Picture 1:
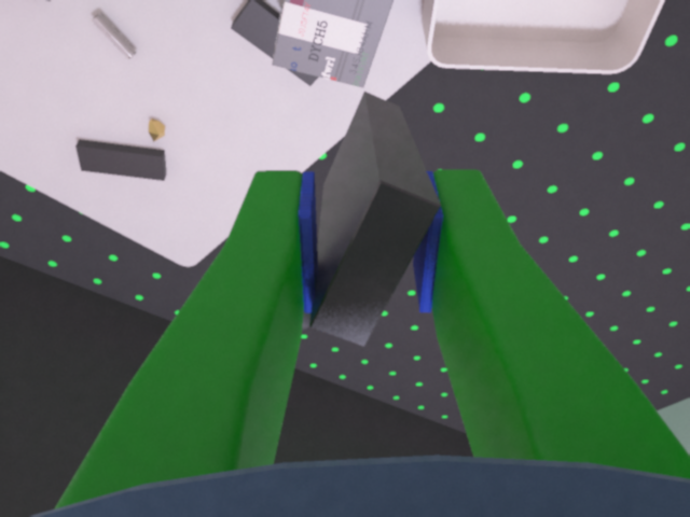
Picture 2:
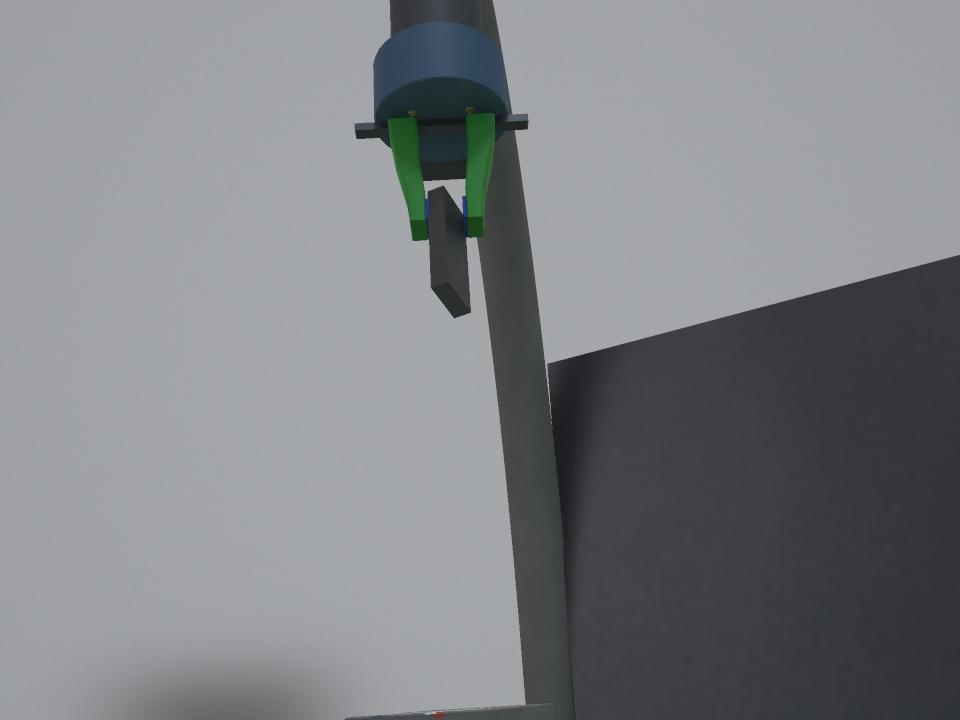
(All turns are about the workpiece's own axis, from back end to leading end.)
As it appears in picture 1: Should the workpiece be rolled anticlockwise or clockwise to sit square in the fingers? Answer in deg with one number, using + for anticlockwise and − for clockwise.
23
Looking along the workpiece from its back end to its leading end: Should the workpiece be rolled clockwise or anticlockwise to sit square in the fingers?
anticlockwise
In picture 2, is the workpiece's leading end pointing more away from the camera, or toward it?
toward
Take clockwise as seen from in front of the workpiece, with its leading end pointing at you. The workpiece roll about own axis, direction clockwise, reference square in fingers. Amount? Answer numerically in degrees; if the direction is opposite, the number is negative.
-23
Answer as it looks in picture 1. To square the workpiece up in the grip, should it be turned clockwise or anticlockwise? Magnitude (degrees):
anticlockwise, 23 deg
